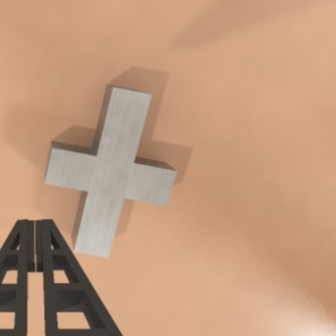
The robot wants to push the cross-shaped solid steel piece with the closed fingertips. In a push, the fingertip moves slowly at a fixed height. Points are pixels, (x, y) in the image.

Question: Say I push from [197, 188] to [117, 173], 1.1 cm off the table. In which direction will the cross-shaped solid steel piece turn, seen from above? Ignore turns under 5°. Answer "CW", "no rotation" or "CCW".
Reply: no rotation
